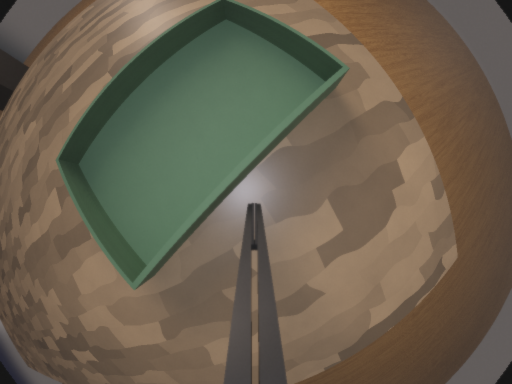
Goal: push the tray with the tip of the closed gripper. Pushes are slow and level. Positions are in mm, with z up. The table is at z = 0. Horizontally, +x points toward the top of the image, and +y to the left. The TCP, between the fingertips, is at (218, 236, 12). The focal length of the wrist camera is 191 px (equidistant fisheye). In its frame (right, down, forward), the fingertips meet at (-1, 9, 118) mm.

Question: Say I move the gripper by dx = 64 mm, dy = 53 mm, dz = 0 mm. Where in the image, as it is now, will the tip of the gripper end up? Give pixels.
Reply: (179, 115)

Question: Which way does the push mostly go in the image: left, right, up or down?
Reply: up

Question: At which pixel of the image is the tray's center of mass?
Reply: (180, 113)

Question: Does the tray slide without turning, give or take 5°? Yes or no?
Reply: Yes

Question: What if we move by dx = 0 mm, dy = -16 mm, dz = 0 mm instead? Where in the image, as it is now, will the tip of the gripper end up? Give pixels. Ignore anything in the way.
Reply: (279, 206)
